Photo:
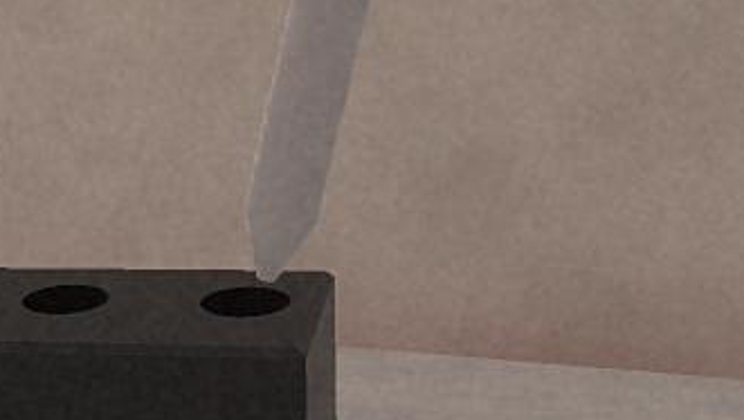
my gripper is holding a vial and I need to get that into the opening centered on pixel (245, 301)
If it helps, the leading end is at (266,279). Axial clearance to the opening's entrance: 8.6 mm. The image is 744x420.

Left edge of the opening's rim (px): (200,303)
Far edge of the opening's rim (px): (245,286)
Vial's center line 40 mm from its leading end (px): (325,22)
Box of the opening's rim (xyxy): [200, 286, 290, 317]
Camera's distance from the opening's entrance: 35.1 cm
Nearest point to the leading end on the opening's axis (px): (243,251)
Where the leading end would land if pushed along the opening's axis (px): (267,331)
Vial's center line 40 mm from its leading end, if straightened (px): (258,22)
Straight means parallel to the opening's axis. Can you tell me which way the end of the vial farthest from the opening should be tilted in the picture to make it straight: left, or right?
Left
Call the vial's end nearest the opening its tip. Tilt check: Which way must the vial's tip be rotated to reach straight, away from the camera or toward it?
The tip must be rotated 4° away from the camera.
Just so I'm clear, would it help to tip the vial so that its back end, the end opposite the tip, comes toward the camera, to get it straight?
Yes
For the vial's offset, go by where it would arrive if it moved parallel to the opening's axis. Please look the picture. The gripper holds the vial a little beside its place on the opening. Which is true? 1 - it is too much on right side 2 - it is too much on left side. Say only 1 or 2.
1
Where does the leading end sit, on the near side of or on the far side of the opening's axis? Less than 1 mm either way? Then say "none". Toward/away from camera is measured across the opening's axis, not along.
Near side
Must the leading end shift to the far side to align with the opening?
Yes
